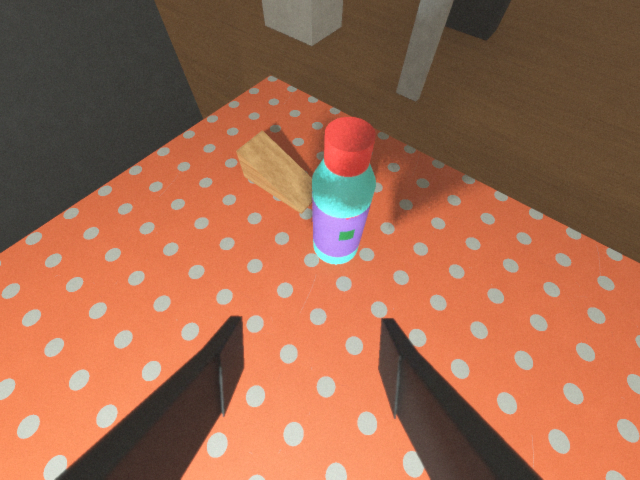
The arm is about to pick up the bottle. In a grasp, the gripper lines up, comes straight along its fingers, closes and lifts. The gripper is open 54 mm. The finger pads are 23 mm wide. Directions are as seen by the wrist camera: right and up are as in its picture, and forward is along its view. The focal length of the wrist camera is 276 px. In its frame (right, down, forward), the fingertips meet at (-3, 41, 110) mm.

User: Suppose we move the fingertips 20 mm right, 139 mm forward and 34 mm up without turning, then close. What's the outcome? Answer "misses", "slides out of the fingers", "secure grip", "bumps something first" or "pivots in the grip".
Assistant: secure grip

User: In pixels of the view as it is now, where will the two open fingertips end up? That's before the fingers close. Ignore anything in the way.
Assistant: (308, 247) and (368, 248)

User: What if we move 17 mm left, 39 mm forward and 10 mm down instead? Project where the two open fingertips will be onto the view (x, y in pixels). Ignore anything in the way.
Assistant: (232, 334) and (332, 335)

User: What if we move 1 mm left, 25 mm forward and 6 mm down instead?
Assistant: (254, 335) and (365, 336)

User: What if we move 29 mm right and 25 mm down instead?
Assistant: (315, 404) and (451, 406)

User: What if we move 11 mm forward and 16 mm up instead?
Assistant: (250, 296) and (373, 298)

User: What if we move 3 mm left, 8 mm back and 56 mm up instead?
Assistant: (227, 198) and (375, 201)

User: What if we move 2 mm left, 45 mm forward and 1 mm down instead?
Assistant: (263, 313) and (359, 315)

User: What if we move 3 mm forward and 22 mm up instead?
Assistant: (245, 284) and (377, 286)

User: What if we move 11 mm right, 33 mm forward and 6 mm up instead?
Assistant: (281, 306) and (386, 308)
